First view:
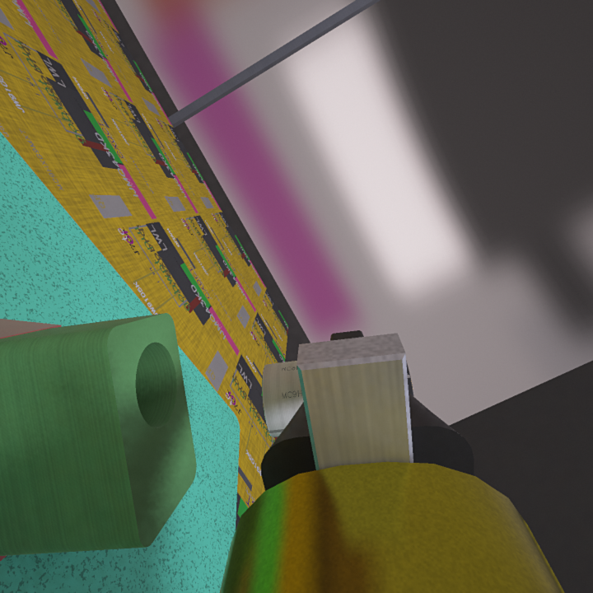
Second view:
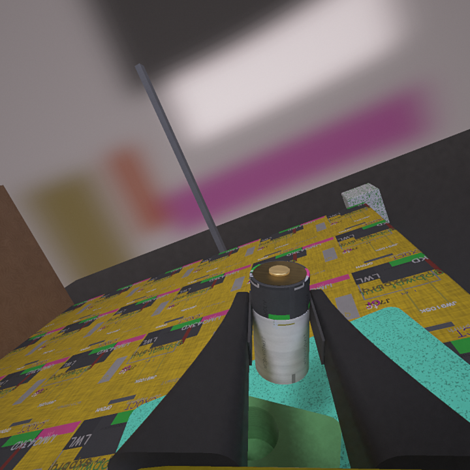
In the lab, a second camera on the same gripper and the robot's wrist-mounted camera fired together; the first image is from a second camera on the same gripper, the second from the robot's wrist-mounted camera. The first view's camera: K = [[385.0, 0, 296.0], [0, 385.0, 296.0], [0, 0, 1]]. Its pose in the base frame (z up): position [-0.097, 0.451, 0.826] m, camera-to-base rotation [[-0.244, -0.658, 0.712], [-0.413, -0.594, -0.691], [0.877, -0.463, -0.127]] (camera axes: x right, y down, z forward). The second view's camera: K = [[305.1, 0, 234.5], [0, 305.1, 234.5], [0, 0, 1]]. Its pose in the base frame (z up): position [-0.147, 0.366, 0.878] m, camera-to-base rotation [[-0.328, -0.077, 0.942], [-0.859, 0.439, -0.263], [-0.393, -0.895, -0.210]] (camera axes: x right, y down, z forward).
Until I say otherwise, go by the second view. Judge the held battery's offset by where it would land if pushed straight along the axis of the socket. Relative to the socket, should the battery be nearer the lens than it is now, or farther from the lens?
Nearer

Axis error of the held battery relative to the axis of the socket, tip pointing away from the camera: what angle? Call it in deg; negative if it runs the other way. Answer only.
-1
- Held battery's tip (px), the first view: [269, 400]
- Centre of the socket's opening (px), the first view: [158, 384]
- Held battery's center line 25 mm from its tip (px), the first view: [336, 392]
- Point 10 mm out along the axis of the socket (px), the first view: [186, 381]
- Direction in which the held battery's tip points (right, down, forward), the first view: [-0.99, 0.14, 0.09]
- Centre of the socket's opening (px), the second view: [250, 431]
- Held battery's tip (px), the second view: [281, 364]
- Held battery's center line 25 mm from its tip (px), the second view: [280, 320]
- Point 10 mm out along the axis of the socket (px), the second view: [249, 416]
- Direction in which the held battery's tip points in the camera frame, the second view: [0.07, 0.94, 0.33]
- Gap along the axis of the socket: 0.0343 m
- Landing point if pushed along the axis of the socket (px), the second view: [283, 414]
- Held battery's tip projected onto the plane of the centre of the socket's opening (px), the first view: [180, 409]

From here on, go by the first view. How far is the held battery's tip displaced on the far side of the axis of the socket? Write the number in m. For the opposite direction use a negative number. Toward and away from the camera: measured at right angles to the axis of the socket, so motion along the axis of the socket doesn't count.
0.0170

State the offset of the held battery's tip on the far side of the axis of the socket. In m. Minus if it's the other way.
0.0170

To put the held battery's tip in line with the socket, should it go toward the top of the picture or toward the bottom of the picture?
Up

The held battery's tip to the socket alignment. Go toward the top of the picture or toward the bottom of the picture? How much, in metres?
0.0095 m up
